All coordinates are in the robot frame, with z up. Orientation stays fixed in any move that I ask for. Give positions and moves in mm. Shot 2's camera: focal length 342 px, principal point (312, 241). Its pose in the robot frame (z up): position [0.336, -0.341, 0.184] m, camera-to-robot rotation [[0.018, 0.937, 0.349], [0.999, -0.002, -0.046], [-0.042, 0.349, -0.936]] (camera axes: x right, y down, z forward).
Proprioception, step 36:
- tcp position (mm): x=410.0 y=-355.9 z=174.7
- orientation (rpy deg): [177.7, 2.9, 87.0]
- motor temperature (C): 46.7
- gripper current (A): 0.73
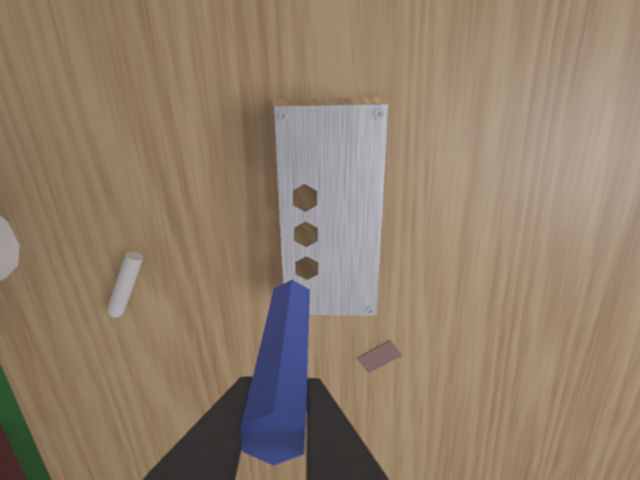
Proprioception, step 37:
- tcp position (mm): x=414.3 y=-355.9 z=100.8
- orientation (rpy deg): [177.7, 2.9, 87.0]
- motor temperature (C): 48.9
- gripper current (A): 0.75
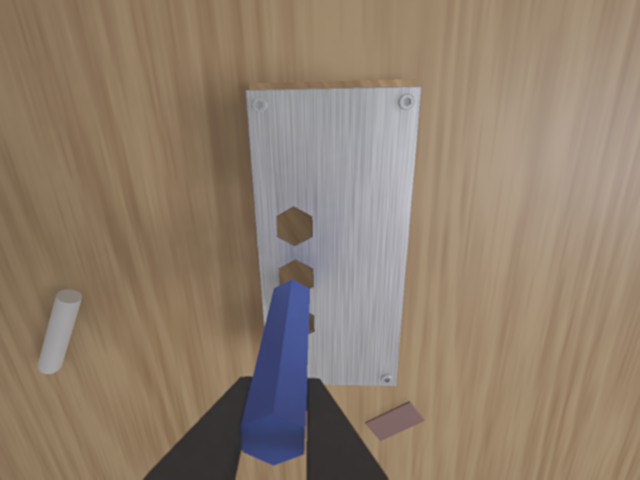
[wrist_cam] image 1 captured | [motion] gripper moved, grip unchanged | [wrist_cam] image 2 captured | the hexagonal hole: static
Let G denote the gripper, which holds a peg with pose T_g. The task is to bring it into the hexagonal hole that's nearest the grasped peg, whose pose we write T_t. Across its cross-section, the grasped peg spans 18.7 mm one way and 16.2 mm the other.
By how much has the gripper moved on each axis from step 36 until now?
x=4.3 y=0.0 z=-73.9
